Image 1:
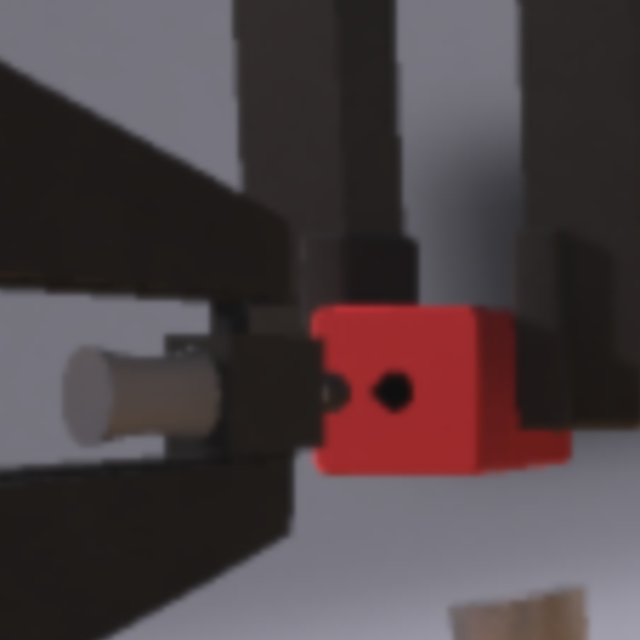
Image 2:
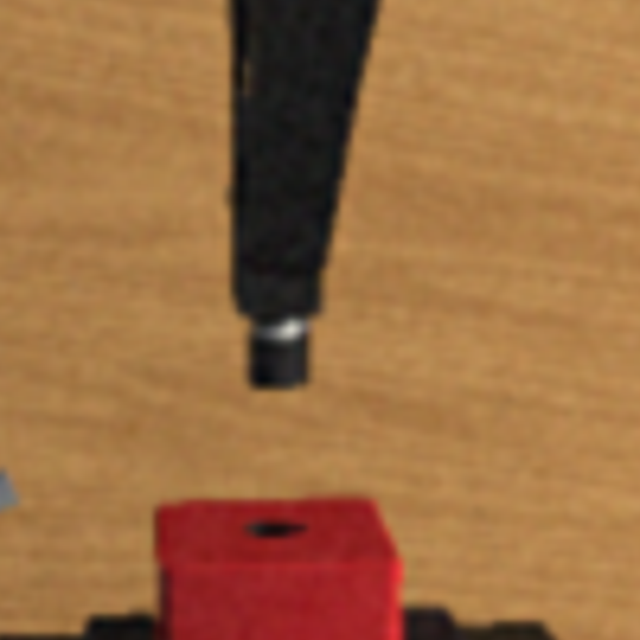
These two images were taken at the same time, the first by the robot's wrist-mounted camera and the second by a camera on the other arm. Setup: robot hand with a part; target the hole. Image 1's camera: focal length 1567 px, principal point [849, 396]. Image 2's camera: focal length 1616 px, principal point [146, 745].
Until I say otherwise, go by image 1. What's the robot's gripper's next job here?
It's lined up and straight, so push it straight in.
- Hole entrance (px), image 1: [394, 391]
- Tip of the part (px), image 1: [333, 392]
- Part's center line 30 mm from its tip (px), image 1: [125, 395]
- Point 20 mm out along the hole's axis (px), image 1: [284, 393]
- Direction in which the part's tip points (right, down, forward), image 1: [0.22, -0.01, 0.97]
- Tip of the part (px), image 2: [273, 386]
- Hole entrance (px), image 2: [271, 529]
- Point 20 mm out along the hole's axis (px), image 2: [274, 276]
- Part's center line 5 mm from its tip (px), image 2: [274, 321]
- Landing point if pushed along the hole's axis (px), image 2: [272, 529]
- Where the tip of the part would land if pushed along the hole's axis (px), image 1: [394, 391]
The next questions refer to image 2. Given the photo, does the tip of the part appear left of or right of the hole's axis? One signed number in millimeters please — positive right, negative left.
0.0
